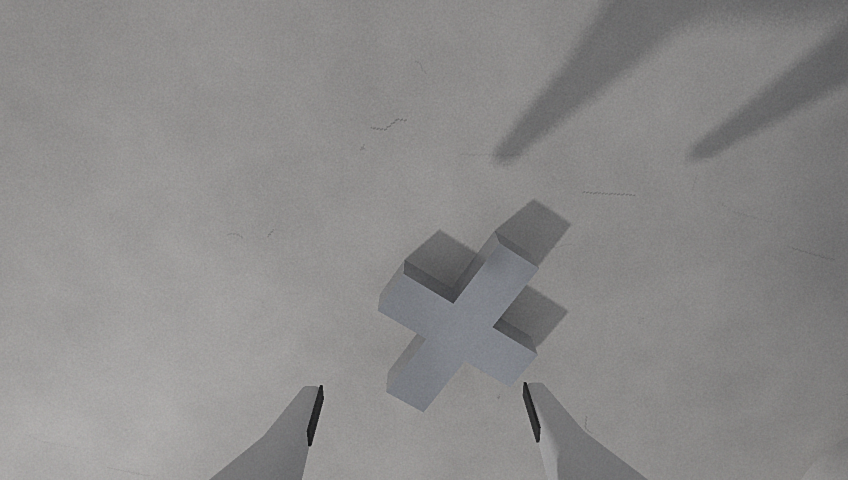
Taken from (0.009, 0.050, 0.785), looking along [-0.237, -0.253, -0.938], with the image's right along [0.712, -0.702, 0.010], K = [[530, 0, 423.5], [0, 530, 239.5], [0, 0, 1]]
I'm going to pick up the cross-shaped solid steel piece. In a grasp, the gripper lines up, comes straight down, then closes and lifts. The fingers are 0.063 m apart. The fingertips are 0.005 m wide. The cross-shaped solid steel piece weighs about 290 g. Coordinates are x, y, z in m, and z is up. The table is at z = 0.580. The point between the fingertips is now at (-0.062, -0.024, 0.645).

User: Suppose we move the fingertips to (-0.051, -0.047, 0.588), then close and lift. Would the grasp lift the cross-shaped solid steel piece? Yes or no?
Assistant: Yes

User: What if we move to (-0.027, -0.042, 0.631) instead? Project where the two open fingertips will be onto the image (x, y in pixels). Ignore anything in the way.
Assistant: (439, 338) and (628, 335)

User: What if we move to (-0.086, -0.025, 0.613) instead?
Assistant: (295, 381) and (460, 378)

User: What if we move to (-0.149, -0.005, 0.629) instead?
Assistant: (135, 473) and (304, 470)

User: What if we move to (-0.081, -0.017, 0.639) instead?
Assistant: (271, 402) and (461, 399)

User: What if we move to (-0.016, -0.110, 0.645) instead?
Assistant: (607, 463) and (794, 460)

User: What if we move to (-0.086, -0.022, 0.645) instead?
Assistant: (269, 433) and (462, 430)

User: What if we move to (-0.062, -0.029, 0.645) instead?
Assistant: (334, 400) and (532, 397)
